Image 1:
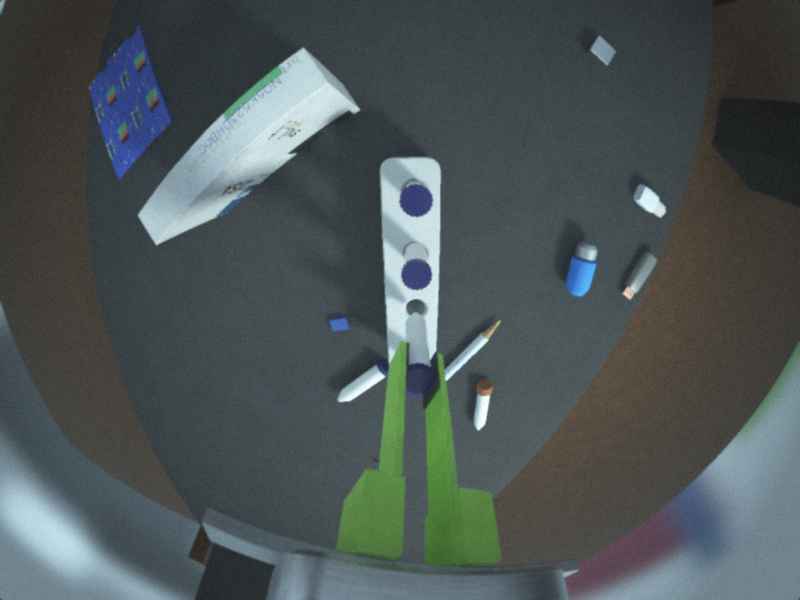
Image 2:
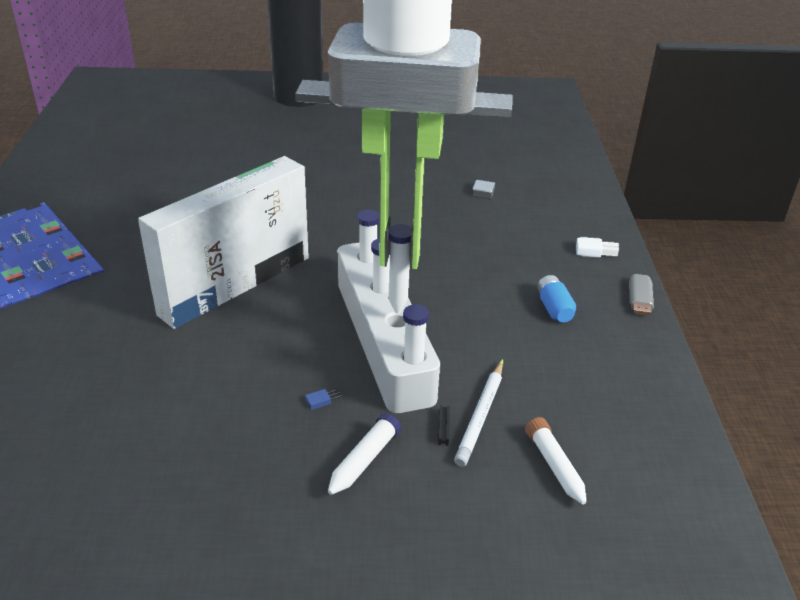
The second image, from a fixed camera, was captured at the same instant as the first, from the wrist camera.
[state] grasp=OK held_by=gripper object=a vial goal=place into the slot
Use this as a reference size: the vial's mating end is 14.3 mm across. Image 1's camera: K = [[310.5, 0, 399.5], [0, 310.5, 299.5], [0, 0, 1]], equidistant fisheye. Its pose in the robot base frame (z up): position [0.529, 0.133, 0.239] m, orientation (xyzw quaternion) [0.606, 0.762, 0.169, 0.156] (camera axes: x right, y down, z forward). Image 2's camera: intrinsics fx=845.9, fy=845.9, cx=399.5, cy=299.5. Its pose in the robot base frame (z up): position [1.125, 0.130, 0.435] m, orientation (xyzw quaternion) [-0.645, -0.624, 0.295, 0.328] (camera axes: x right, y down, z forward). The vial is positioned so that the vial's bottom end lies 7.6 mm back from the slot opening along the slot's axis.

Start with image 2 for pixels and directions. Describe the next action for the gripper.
It's lined up and straight, so push it straight in.
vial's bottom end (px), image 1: (415, 314)
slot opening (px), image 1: (415, 309)
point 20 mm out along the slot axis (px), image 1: (416, 322)
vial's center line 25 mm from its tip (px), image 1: (416, 333)
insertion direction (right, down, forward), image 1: [0.03, -0.45, 0.89]
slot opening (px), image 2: (397, 319)
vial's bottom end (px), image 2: (397, 312)
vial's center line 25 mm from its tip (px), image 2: (398, 285)
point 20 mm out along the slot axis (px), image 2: (397, 298)
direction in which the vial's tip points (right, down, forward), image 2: [-0.04, 0.79, 0.61]
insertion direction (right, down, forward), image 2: [-0.03, 0.79, 0.61]
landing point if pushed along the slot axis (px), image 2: (397, 320)
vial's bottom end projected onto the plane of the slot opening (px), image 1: (415, 309)
